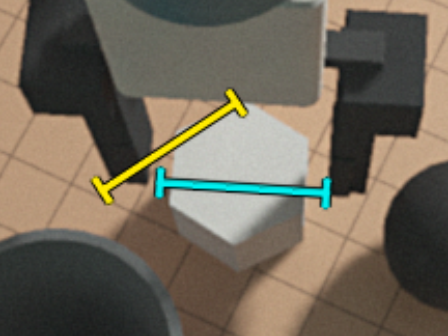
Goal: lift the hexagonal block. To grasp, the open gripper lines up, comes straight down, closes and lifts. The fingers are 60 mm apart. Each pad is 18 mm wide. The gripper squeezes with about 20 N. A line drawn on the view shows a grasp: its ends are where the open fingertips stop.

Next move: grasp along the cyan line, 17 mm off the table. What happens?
It's held firmly, and lifts cleanly.
